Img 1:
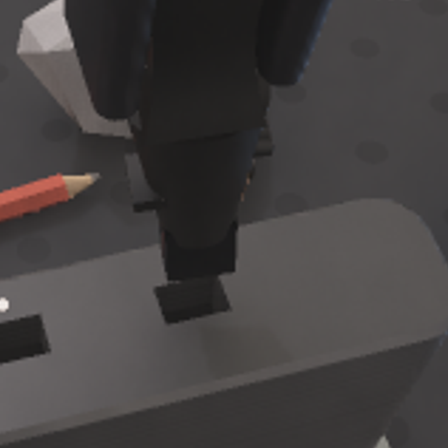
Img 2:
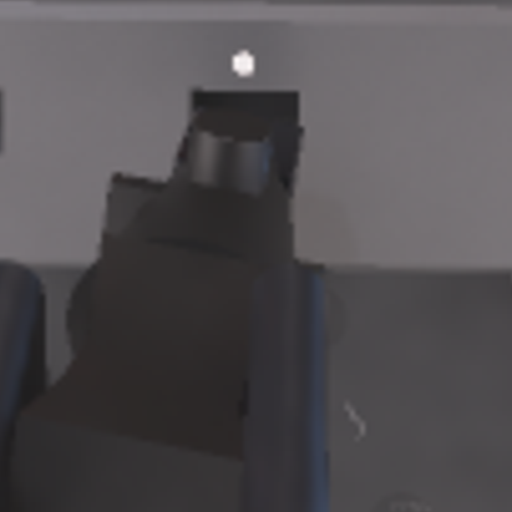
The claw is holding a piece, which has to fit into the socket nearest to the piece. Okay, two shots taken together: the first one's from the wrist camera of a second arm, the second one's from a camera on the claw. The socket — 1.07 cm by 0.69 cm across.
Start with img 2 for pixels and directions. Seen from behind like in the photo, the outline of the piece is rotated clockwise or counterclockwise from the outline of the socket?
clockwise

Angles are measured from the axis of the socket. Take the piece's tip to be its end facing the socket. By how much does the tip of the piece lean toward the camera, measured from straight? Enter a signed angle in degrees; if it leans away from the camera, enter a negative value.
-3°

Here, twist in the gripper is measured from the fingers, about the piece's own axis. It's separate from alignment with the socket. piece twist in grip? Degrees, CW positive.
+8°

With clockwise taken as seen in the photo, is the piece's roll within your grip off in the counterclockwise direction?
No

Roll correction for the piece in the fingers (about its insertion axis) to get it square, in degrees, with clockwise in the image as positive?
-8°

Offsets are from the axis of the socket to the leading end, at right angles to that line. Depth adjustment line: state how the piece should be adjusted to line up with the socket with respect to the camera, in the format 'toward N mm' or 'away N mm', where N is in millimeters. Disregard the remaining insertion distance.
away 1.6 mm

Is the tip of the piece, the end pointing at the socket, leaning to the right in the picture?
Yes

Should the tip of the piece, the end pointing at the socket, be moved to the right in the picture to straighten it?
No
